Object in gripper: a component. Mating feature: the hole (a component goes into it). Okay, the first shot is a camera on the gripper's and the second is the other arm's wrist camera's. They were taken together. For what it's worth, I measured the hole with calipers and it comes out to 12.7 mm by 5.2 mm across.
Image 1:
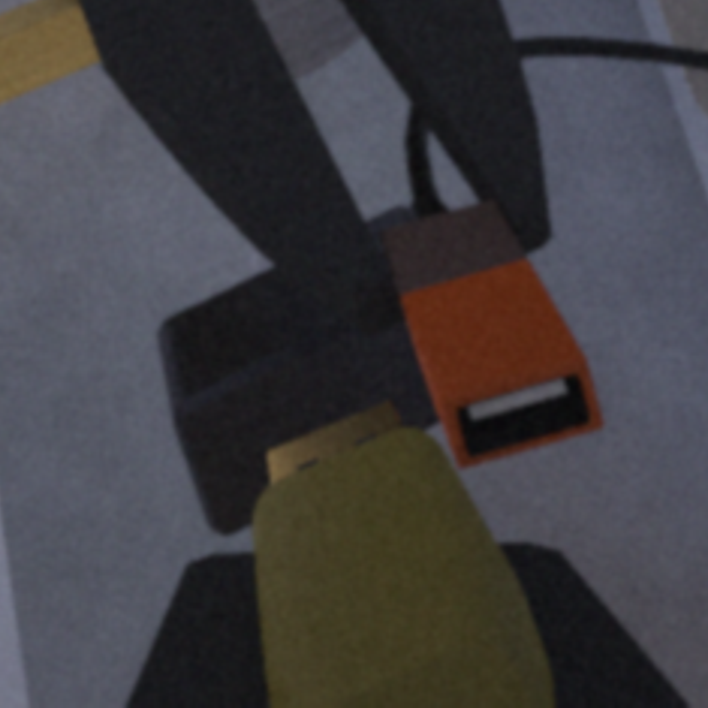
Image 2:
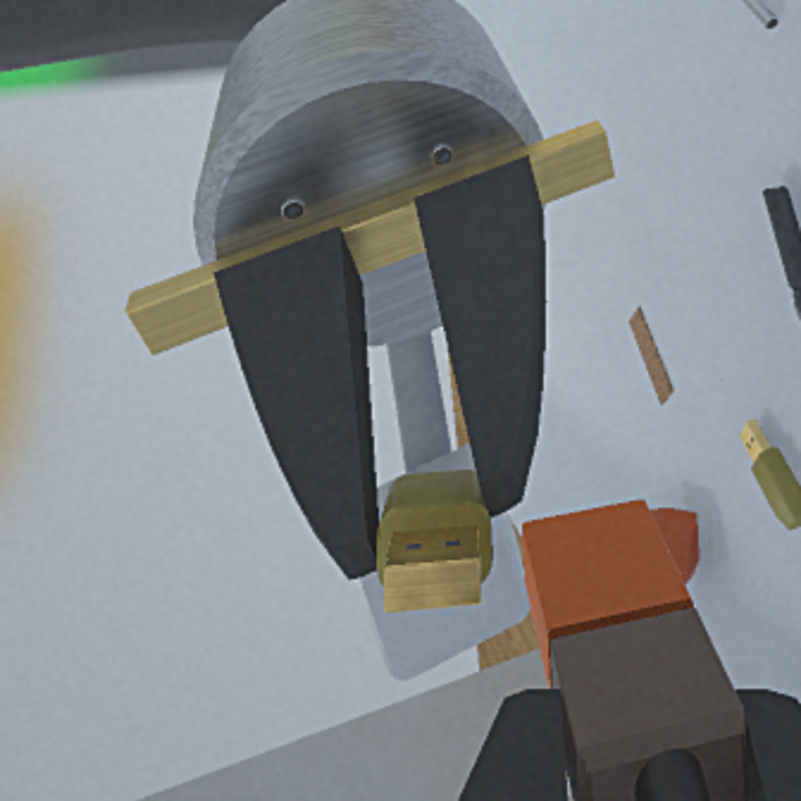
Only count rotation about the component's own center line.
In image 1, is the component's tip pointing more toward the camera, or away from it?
away

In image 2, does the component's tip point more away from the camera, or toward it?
toward

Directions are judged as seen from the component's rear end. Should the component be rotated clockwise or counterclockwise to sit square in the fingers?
clockwise

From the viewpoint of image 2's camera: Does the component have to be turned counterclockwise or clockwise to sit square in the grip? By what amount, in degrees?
counterclockwise, 17 degrees

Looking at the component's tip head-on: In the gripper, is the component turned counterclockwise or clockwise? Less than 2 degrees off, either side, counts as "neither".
clockwise

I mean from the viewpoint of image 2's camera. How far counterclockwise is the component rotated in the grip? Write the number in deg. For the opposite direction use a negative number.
-17
